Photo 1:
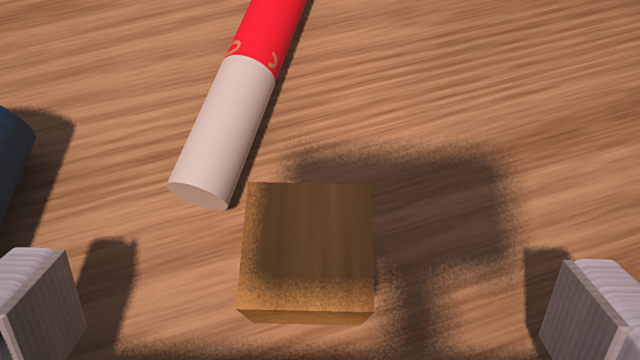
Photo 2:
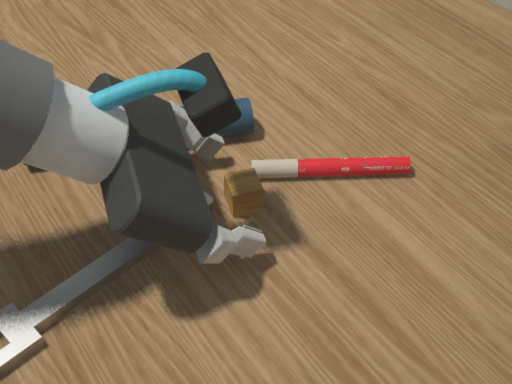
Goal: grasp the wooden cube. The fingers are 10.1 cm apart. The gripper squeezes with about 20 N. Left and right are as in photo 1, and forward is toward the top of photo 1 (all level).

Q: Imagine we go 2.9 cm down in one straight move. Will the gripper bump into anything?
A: Yes.
